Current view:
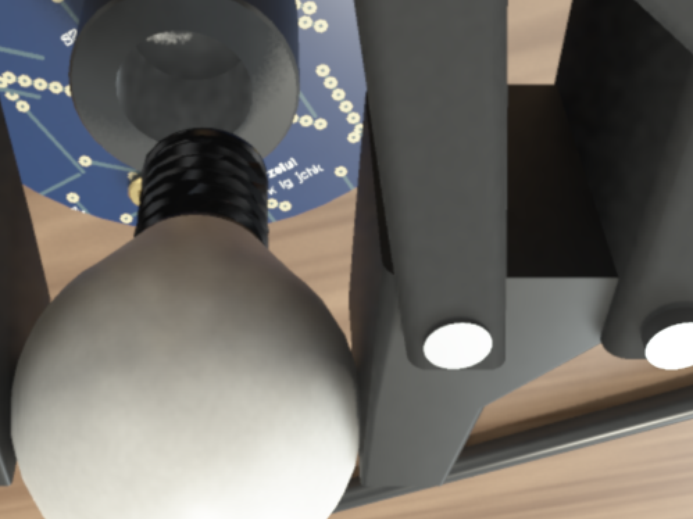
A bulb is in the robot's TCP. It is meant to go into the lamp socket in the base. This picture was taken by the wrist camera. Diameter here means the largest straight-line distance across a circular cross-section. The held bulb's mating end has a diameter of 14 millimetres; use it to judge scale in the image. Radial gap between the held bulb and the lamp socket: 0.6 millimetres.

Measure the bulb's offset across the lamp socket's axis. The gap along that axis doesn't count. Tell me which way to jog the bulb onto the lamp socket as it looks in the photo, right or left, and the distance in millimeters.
Left, 3.1 millimeters

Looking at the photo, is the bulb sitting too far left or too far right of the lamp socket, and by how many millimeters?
Too far right, 3.1 mm

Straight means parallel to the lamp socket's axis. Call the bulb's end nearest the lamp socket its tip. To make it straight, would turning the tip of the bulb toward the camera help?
No

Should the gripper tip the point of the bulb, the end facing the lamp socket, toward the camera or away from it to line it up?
Away from it

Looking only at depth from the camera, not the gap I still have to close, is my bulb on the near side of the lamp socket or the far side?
It's on the far side.
